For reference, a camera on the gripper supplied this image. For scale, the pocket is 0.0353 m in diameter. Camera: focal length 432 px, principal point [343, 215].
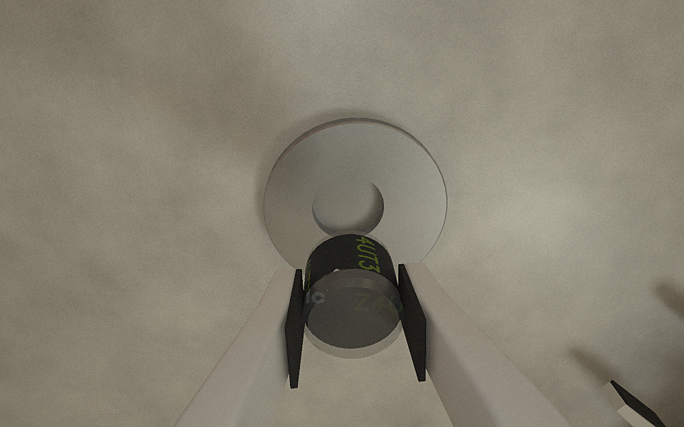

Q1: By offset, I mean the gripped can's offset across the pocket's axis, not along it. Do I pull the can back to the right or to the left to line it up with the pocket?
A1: right

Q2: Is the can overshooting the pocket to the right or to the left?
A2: left
